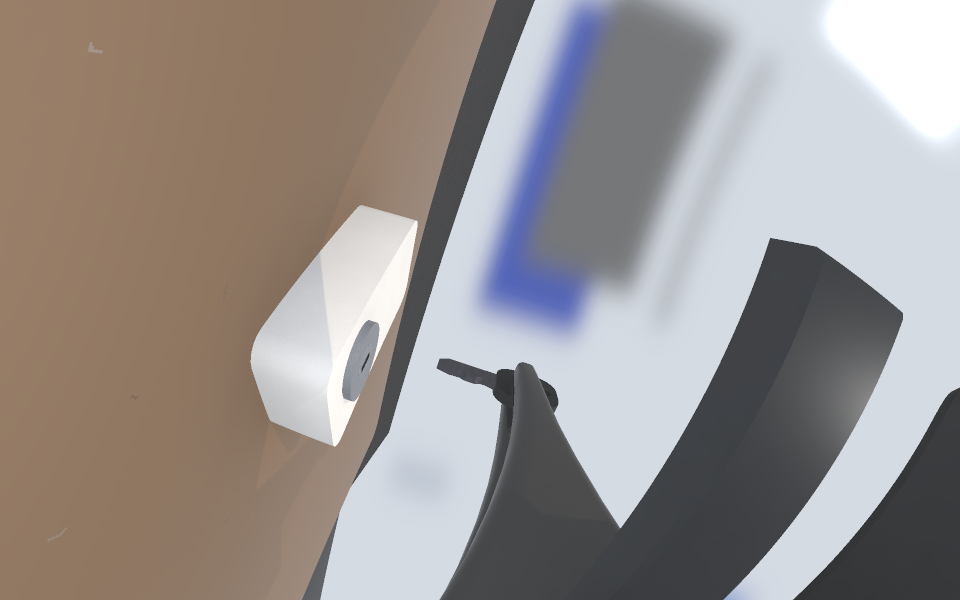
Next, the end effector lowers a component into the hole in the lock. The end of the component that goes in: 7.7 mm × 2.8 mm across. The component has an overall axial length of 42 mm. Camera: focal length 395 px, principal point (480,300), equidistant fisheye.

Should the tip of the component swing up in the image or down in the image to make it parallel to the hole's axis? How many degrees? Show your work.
Tip at (437,363)
30 mm back along its center line: (523,391)
If it were straight, that would be at (523,388)
The difference has a component of 2.9 px down in the image
At about 2.95 px/mm, that's 2.9 / 2.95 = 1.0 mm
Its back end leans asin(1.0 / 30) = 2° that way, so its tip points up in the image
So: down, 2°

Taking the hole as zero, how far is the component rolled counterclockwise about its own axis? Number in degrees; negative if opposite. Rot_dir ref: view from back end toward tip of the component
-27

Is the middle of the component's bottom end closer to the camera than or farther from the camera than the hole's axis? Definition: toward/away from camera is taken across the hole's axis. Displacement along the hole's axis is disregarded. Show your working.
Tip at (437,363), hole at (365,362)
Gap along the axis ≈ 24.8 mm
Pushed straight in, it lands at (367,341)
Its miss has a component of 4.2 px closer to the camera
Scale that way ≈ 0.55 px/mm
Offset = 4.2 / 0.55 = 7.6 mm
So: closer
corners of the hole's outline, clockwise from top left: (369,350), (369,356), (361,374), (361,368)
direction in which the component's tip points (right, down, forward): [-0.95, -0.32, -0.02]
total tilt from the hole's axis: 2°
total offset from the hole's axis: 10.5 mm
